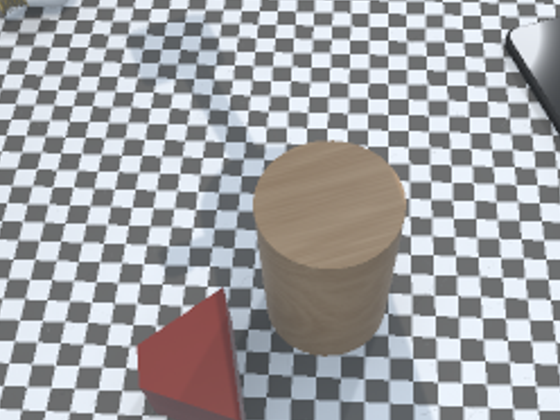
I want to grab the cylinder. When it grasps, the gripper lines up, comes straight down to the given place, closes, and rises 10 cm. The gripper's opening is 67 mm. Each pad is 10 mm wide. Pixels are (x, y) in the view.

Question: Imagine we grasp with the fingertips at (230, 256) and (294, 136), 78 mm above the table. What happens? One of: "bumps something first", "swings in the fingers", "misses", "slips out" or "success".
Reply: slips out
